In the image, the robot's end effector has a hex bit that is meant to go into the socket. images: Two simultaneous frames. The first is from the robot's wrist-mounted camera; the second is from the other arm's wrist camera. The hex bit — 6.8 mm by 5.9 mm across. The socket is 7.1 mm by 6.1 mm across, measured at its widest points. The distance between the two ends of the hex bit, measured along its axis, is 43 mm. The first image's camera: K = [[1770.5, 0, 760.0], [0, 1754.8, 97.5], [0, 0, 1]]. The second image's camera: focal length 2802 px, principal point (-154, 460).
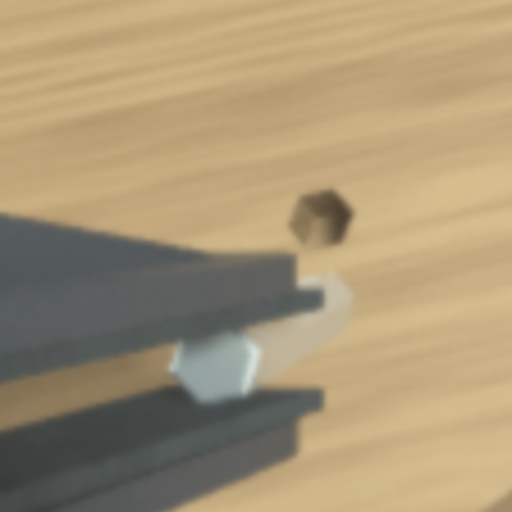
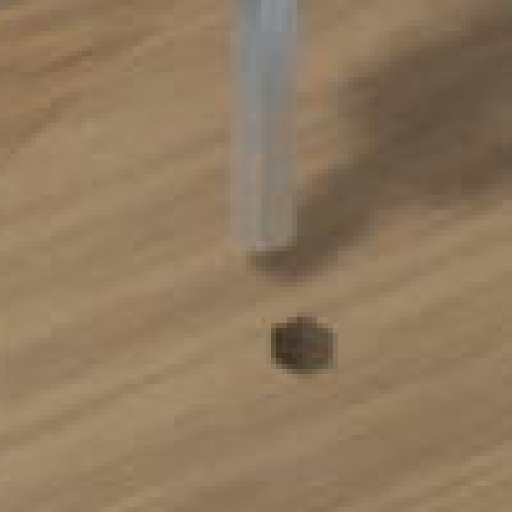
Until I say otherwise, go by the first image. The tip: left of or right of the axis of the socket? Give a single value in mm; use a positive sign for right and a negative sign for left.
2.1
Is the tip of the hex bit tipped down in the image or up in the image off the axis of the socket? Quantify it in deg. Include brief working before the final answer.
Tip at (323, 304)
30 mm back along its center line: (254, 341)
If it were straight, that would be at (247, 217)
The difference has a component of 118.5 px down in the image
At about 11.8 px/mm, that's 118.5 / 11.8 = 10.0 mm
Its rear end leans asin(10.0 / 30) = 19° that way, so its tip points up in the image
Answer: Up, 19 deg
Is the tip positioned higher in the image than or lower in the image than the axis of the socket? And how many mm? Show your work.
Tip at (323, 304), socket at (321, 219)
Gap along the axis ≈ 4.8 mm
Pushed straight in, it lands at (332, 315)
Its miss has a component of 96.7 px down in the image
Scale that way ≈ 9.46 px/mm
Offset = 96.7 / 9.46 = 10.2 mm
Answer: Lower, 10.2 mm
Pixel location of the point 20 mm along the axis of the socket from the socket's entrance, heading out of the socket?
(275, 157)
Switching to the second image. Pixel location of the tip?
(262, 234)
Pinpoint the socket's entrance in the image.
(303, 346)
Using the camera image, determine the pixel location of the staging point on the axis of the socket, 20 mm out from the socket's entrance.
(336, 232)
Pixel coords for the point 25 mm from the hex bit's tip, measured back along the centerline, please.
(262, 15)
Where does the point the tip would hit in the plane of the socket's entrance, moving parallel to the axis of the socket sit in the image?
(255, 261)
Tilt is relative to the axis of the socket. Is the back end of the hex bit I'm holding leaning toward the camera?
No.
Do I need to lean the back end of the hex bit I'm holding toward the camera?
Yes.
